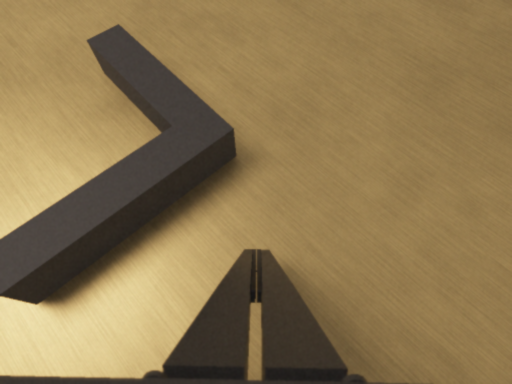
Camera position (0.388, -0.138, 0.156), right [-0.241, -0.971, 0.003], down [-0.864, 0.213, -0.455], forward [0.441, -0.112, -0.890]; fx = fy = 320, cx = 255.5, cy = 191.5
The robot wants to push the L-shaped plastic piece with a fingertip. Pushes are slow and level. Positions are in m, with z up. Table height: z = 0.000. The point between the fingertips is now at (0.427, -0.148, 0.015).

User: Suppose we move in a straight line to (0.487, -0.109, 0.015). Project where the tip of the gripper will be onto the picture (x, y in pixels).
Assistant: (157, 162)

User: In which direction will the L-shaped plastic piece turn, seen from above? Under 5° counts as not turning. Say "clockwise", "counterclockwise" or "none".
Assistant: none
